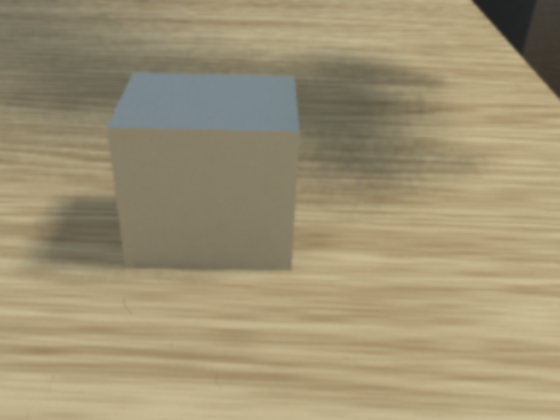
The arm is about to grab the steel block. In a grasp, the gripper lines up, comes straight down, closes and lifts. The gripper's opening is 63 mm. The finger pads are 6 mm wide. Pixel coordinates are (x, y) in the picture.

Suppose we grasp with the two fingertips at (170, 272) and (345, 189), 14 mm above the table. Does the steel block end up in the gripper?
No.
